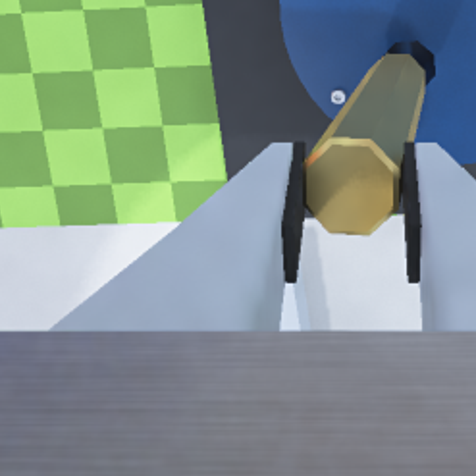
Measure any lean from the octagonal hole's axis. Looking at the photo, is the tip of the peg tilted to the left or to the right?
To the right.

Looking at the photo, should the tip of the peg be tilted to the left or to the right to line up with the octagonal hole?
To the left.

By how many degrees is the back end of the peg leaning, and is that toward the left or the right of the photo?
4°, toward the left.

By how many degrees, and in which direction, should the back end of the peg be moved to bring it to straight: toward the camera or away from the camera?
11°, away from the camera

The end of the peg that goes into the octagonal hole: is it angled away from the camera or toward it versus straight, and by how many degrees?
Away from the camera, 11°

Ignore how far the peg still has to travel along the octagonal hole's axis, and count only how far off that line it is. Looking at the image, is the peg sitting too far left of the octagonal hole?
Yes

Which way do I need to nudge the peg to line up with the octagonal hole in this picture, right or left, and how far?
Right, 3.3 mm

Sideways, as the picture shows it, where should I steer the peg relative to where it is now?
Further right
